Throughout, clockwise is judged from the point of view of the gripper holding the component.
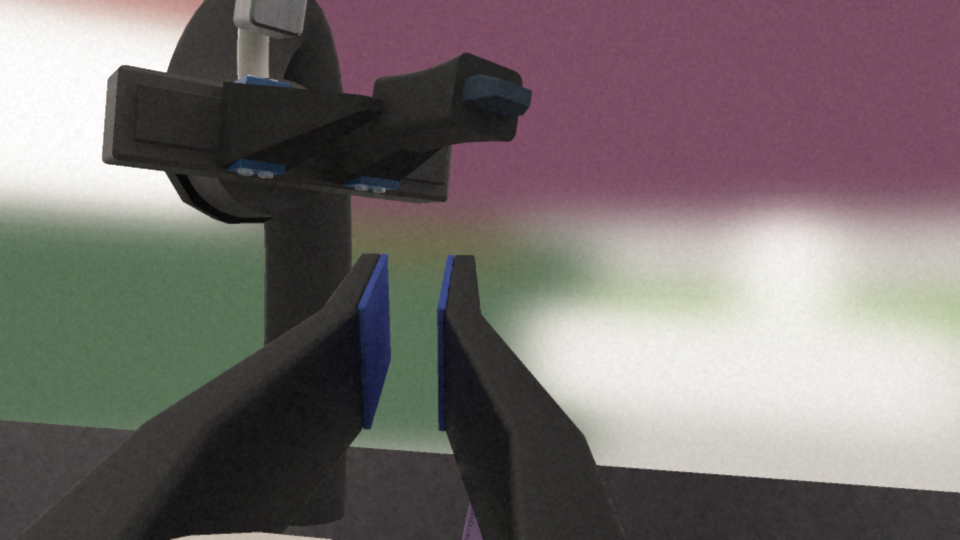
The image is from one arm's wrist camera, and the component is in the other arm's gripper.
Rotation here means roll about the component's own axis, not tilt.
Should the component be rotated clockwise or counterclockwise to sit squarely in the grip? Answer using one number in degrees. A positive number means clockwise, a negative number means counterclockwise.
+4
